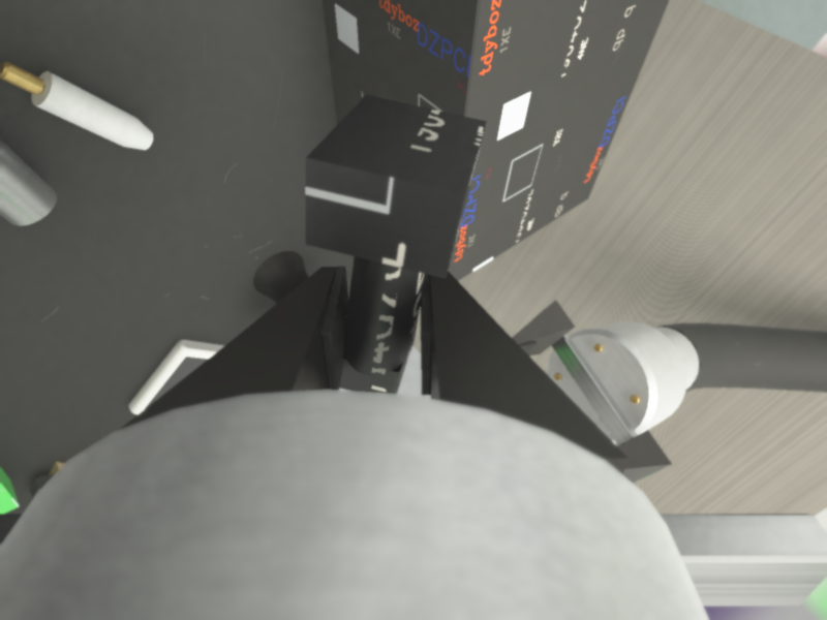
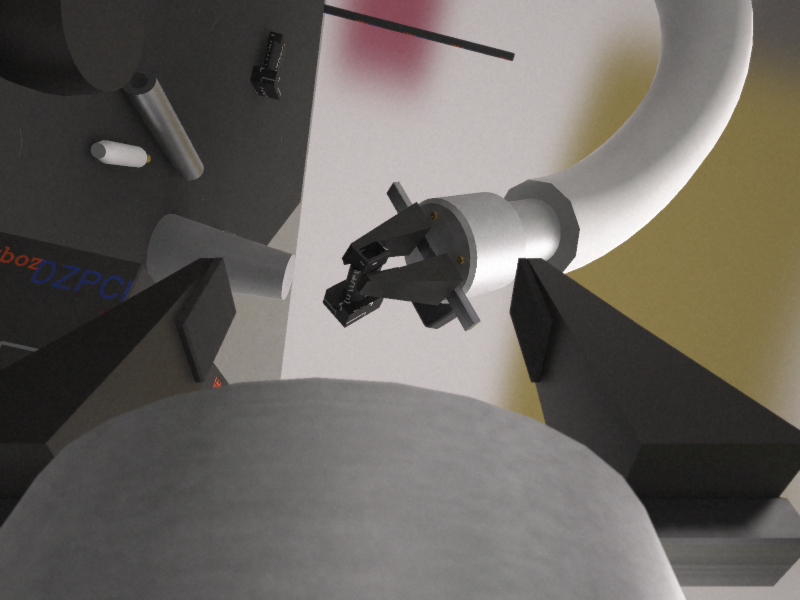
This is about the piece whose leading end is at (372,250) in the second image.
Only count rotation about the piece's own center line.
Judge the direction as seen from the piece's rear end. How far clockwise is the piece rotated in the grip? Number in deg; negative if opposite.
12
